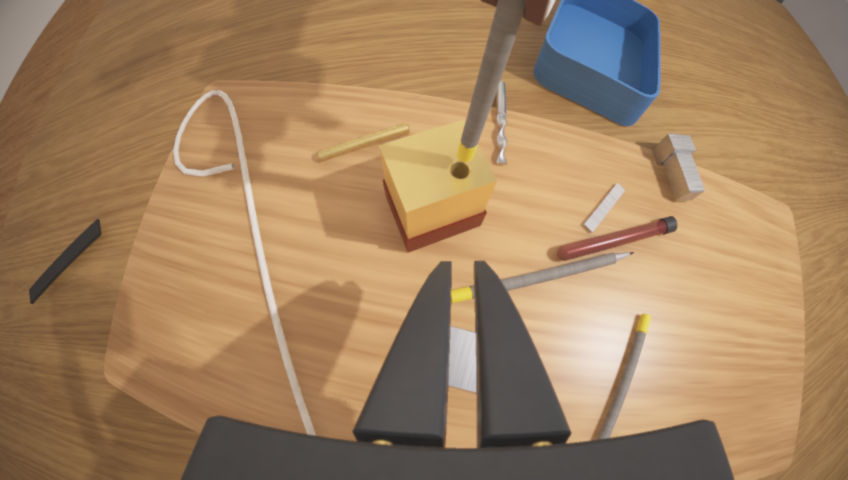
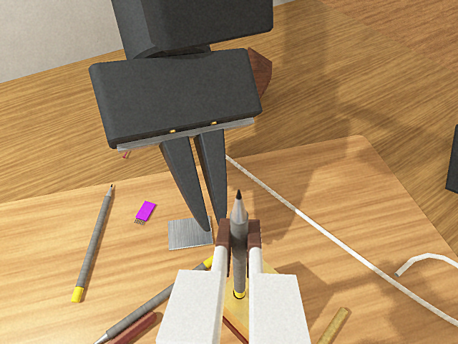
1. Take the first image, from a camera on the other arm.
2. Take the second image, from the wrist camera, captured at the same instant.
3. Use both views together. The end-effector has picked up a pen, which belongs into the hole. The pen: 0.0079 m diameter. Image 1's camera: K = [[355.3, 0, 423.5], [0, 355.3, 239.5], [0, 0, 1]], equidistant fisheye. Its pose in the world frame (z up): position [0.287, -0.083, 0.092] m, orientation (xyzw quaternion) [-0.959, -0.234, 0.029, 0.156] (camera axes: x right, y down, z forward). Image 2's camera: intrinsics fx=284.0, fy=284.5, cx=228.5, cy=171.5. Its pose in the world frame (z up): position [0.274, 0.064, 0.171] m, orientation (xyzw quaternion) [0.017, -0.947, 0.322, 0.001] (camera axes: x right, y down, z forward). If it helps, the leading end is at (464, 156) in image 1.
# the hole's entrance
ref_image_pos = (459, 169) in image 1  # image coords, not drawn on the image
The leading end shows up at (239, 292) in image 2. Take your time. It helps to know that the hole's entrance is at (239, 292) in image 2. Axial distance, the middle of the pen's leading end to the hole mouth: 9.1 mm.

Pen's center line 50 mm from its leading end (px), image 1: (486, 86)
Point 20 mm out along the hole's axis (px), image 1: (464, 147)
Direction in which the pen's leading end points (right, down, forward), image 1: [-0.06, 0.29, 0.96]
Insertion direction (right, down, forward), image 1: [-0.02, 0.31, 0.95]
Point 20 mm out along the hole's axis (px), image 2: (240, 284)
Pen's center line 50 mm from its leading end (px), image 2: (239, 269)
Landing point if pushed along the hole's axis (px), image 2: (239, 296)
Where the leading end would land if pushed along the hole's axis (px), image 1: (462, 165)

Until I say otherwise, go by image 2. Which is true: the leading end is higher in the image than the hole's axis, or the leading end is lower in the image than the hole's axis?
Lower

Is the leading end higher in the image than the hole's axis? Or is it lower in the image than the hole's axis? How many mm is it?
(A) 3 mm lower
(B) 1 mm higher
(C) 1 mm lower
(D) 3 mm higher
A

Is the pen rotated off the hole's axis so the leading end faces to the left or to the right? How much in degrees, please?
Right, 3 degrees

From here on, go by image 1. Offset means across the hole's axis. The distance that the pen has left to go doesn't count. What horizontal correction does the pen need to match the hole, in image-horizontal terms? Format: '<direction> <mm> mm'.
left 1 mm
